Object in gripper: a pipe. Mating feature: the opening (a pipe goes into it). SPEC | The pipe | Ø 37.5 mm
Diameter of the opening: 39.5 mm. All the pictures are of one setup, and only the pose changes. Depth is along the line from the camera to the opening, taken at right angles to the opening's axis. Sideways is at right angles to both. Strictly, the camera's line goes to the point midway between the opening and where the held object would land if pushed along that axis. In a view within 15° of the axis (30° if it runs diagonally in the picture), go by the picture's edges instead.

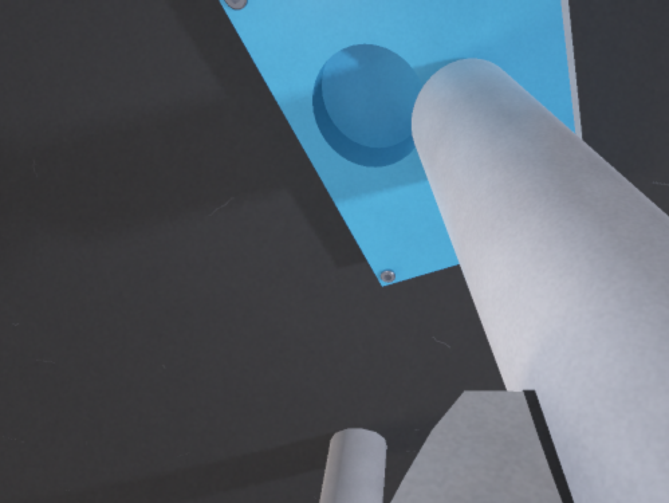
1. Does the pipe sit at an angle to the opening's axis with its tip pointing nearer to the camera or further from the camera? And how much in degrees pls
1° further
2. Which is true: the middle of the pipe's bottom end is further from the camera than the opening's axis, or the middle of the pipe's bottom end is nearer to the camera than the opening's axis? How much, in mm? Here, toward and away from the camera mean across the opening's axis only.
1 mm further
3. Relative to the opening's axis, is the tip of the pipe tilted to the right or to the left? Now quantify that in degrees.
9° left
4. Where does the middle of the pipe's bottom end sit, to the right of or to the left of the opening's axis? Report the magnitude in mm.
33 mm right
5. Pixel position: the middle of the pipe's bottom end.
(465, 122)
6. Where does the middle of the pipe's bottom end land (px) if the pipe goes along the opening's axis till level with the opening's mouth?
(465, 118)

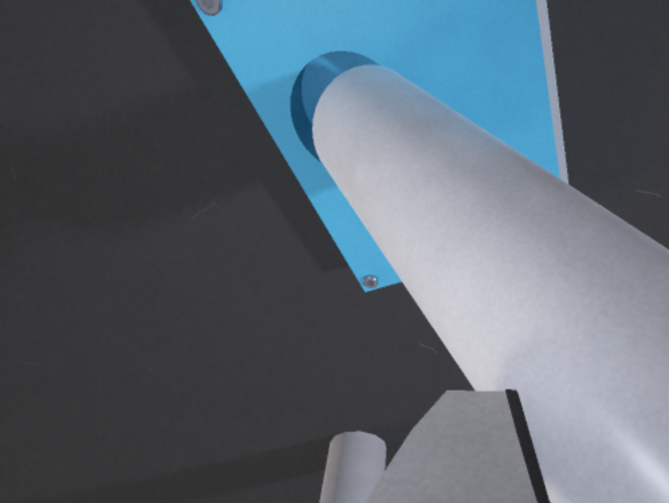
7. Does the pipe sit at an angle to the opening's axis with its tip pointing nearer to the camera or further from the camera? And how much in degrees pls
11° further
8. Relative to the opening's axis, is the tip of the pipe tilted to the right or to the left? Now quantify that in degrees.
23° left
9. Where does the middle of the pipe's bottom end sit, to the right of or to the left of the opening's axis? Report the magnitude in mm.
8 mm right
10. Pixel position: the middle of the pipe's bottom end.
(370, 131)
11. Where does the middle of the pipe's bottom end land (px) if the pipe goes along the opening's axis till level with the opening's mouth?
(372, 119)

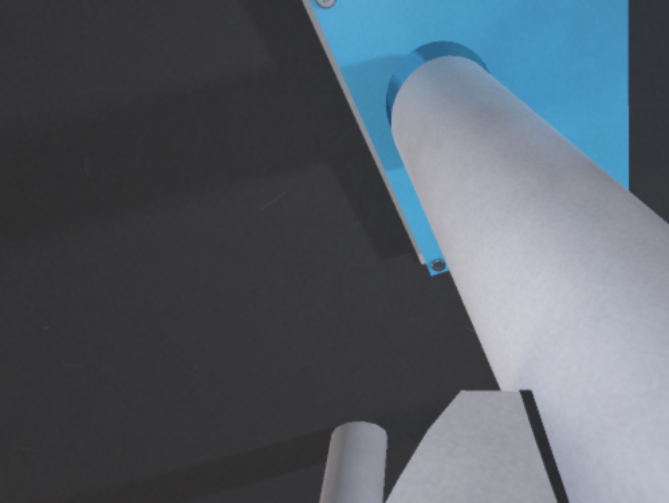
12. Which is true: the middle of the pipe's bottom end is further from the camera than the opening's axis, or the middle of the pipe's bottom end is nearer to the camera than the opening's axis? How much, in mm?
0 mm
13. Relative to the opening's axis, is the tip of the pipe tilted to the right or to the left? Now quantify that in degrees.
9° left
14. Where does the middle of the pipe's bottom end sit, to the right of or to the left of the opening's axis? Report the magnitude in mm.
1 mm right
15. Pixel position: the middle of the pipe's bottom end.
(445, 120)
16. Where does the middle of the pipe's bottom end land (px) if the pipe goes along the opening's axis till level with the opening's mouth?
(442, 105)

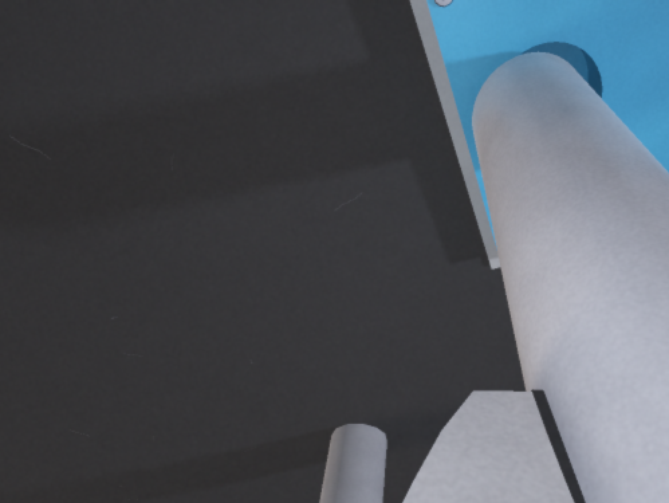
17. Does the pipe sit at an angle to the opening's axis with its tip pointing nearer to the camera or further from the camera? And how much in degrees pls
0°
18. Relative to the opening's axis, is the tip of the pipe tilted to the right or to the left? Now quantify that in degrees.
0°
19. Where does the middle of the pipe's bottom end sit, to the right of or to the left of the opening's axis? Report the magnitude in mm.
6 mm left
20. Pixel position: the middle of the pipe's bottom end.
(527, 116)
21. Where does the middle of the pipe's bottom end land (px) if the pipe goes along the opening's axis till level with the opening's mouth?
(524, 109)

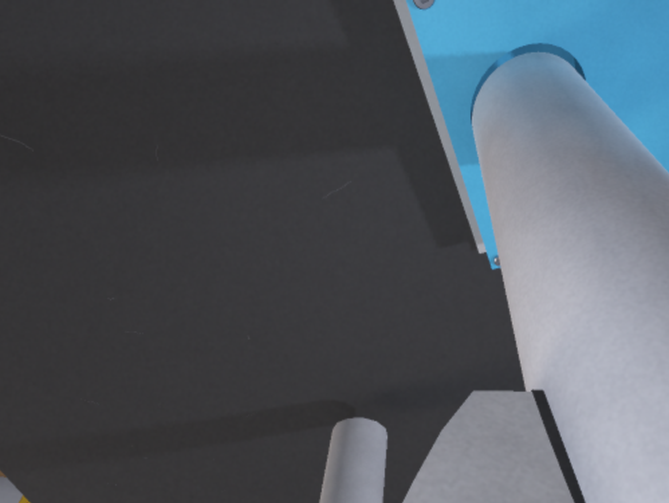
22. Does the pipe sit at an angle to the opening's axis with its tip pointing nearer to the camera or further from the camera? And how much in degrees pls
6° further
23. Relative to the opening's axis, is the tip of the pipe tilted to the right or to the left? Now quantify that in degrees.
3° left
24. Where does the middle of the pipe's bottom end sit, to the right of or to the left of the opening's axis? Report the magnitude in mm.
1 mm left
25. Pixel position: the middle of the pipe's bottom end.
(527, 116)
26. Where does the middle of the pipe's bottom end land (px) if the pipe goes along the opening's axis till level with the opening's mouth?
(524, 109)

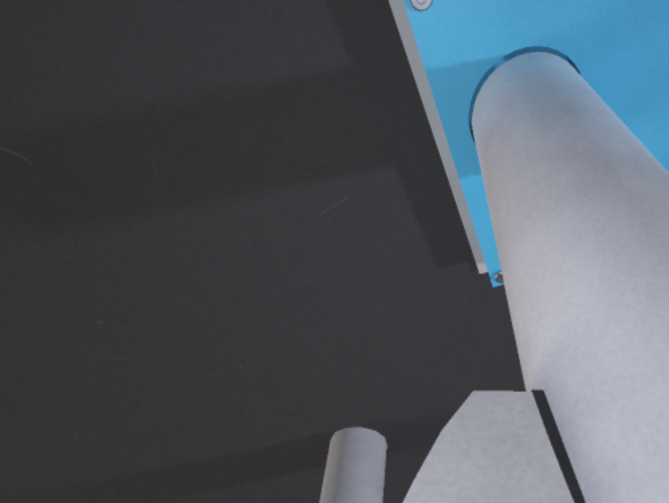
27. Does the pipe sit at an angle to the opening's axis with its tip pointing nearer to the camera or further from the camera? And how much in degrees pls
0°
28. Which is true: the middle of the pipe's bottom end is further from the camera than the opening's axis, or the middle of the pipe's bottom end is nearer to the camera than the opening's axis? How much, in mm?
0 mm
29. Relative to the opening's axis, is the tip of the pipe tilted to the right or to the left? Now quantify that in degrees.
0°
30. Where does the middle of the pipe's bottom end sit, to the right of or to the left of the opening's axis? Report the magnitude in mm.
0 mm
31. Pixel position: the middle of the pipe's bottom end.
(527, 116)
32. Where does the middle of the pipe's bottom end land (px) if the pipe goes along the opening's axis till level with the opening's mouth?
(525, 113)
